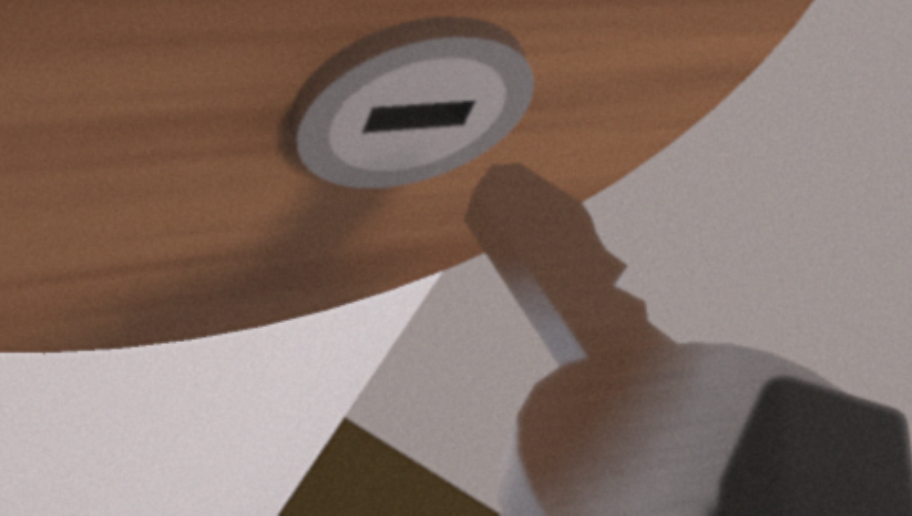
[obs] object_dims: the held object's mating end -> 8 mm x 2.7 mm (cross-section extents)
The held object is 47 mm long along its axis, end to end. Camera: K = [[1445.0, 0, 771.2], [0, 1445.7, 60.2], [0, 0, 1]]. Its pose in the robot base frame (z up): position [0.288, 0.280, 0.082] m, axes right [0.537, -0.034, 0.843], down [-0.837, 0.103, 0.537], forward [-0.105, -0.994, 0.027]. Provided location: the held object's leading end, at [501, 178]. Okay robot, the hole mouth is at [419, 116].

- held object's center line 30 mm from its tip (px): [705, 467]
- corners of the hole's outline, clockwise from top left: [371, 106], [476, 99], [463, 125], [360, 133]
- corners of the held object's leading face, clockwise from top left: [492, 164], [520, 163], [510, 192], [482, 193]
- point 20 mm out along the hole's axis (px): [502, 335]
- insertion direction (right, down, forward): [-0.42, -0.76, 0.50]
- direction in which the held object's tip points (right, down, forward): [-0.53, -0.53, 0.66]
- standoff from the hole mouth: 9.5 mm
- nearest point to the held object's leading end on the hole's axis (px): [456, 214]

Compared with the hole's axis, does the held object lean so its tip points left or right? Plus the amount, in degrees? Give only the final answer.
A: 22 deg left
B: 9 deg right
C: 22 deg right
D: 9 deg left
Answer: D

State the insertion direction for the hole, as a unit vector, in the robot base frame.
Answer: [0.36, -0.56, -0.75]

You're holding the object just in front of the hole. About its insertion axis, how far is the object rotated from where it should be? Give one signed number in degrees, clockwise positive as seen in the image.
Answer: +5°

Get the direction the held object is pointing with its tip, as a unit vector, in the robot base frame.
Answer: [0.08, -0.70, -0.71]

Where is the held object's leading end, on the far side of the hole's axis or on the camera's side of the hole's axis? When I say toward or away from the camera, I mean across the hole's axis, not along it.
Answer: camera's side

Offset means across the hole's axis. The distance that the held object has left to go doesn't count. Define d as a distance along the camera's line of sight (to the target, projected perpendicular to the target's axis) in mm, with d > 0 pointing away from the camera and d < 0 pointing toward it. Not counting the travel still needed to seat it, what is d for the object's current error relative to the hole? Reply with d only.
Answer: -2.6

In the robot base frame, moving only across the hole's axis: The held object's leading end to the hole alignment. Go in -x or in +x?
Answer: -x

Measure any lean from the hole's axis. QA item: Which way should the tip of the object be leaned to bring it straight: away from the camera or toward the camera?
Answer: The tip should be leaned 16° toward the camera.

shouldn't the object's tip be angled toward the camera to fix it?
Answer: yes
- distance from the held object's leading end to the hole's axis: 4.7 mm
